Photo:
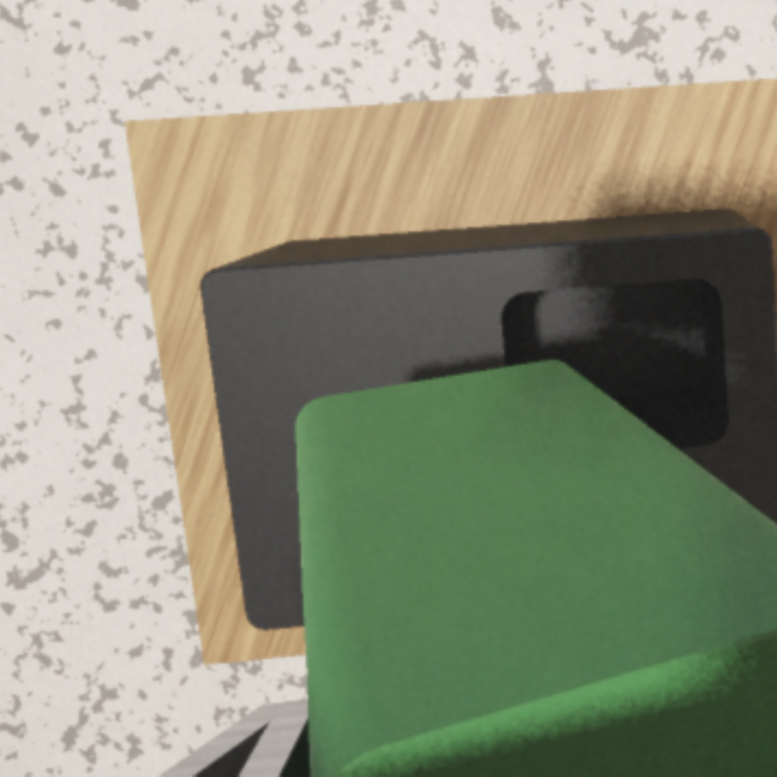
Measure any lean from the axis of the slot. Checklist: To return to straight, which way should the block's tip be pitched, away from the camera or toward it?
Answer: The tip should be pitched 5° toward the camera.

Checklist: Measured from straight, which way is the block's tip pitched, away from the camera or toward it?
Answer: The tip is pitched 5° away from the camera.

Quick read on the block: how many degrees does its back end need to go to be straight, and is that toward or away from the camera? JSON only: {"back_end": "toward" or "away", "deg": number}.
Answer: {"back_end": "away", "deg": 5}

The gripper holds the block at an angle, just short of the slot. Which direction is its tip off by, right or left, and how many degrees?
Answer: Left, 18 degrees

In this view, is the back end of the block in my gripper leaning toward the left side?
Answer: No

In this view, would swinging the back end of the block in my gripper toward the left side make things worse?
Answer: No

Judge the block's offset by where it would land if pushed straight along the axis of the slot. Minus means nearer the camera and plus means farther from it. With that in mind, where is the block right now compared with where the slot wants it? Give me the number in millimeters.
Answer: +9 mm

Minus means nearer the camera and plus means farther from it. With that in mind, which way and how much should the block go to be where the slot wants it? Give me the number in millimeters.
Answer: -9 mm

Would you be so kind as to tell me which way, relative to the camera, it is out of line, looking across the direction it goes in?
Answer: Away from the camera

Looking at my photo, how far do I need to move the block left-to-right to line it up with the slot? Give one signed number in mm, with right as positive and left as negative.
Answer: +21 mm

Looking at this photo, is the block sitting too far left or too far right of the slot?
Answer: It's sitting too far left.

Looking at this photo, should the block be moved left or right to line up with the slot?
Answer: It should be moved right.
